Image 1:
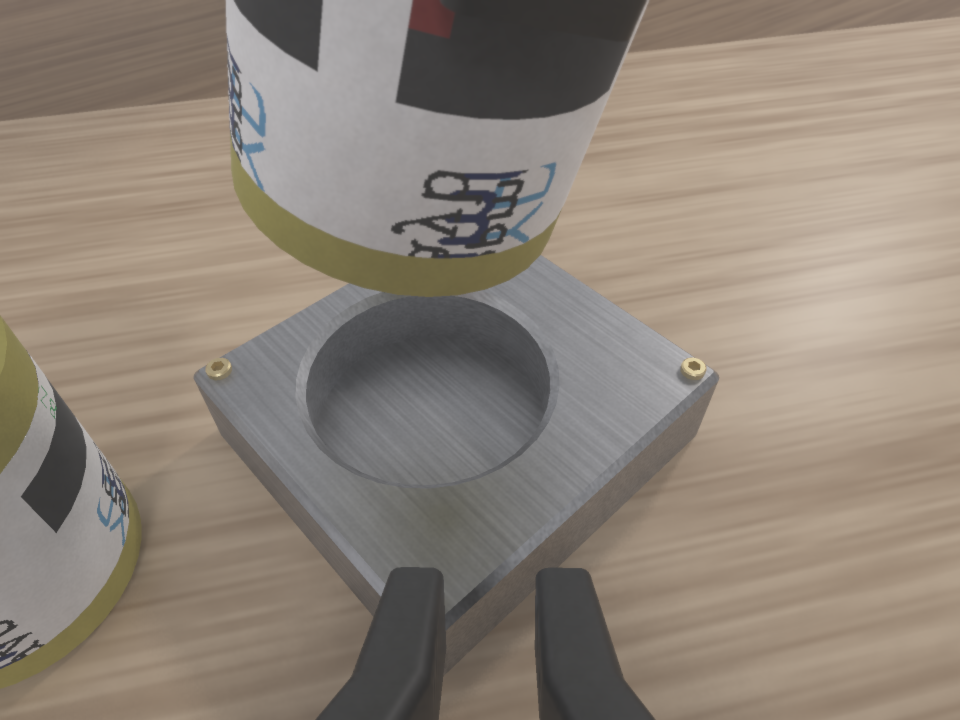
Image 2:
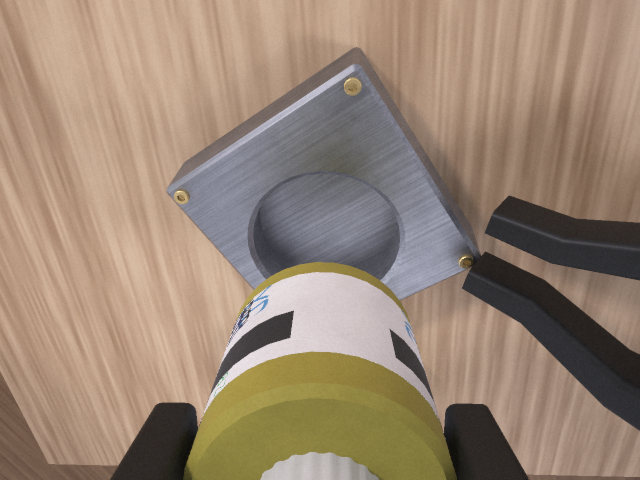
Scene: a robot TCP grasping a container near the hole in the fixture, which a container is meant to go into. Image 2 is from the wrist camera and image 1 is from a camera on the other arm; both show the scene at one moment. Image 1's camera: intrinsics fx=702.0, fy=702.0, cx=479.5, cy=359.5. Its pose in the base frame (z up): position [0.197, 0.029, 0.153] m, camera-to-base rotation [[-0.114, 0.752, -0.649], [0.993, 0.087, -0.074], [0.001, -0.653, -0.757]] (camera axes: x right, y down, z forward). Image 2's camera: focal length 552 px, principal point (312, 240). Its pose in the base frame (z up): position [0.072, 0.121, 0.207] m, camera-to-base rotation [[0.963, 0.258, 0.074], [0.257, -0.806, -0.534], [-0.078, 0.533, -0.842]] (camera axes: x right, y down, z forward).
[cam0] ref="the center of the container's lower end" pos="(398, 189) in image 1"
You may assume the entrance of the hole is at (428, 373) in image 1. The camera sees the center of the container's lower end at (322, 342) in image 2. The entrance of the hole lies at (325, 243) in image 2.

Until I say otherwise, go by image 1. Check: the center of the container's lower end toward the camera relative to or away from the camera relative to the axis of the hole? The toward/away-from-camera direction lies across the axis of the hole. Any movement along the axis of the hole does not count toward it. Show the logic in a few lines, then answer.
Image 1: leading end at (398, 189), hole at (428, 373)
Image 2: leading end at (322, 342), hole at (325, 243)
Let g be the gap along the axis, d the offset away from image 1's camera, and s the offset to the right in image 1
s ≈ -2.4 mm
In image 1 it looks 32.8 mm out along the axis: 0.64 g + 0.77 d + 0.01 s = 32.8
In image 2 it looks 2.4 mm across the axis (right is positive): -1.0 d - 0.06 s = 2.4
Solving: g = 54.0 mm, d = -2.3 mm
So: toward
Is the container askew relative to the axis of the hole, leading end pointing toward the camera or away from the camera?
away
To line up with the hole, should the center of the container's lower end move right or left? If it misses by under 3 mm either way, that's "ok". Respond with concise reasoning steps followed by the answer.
Leading end at (398, 189), hole at (428, 373)
Gap along the axis ≈ 54.0 mm
Pushed straight in, it lands at (418, 382)
Its miss has a component of 10.3 px left
Scale that way ≈ 4.25 px/mm
Offset = 10.3 / 4.25 = 2.4 mm
So: ok
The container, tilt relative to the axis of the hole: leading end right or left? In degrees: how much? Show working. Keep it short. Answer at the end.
Leading end at (398, 189)
30 mm back along its center line: (430, 23)
If it were straight, that would be at (380, 15)
The difference has a component of 48.9 px right
At about 6.94 px/mm, that's 48.9 / 6.94 = 7.0 mm
Its back end leans asin(7.0 / 30) = 13° that way, so its leading end points left
So: 13° left
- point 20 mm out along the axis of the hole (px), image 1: (423, 314)
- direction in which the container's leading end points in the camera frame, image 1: [-0.24, 0.62, 0.74]
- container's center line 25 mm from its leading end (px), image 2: (321, 389)
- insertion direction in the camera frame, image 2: [0.08, -0.53, 0.84]
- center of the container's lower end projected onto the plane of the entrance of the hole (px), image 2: (331, 248)
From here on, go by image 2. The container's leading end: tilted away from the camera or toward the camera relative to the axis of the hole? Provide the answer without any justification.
away
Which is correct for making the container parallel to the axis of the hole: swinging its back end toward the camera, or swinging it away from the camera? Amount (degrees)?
14° away
